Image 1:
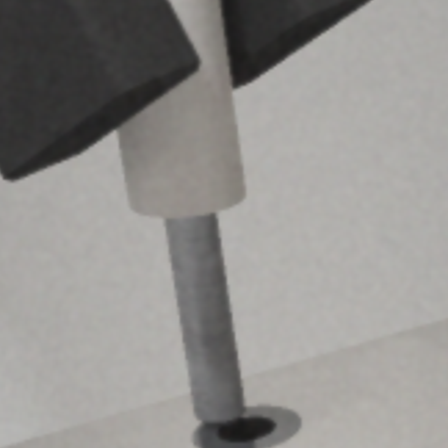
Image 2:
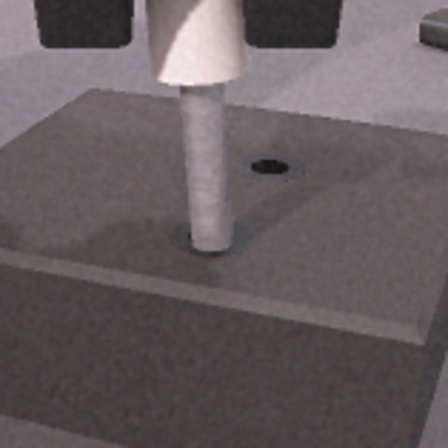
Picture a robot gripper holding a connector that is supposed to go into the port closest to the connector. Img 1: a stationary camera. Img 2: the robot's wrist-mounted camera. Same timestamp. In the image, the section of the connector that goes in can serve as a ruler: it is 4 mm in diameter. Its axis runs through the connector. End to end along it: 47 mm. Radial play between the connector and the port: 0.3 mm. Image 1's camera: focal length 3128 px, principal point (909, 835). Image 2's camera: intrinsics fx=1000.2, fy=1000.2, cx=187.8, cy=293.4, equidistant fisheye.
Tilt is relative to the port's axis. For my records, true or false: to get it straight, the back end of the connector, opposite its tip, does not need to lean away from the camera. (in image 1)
True
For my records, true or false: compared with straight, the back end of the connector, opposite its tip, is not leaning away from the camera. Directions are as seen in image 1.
False
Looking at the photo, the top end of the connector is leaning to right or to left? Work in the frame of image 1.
right
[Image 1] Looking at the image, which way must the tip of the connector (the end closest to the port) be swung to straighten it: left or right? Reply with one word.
right
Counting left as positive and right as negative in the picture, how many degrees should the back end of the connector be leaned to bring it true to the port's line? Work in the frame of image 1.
3°
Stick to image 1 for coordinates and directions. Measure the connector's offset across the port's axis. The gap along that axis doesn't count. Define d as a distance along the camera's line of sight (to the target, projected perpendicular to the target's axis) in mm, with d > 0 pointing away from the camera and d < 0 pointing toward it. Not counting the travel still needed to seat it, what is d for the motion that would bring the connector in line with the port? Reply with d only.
-2
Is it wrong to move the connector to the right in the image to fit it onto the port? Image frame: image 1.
No
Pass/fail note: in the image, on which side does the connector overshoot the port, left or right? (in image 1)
Left
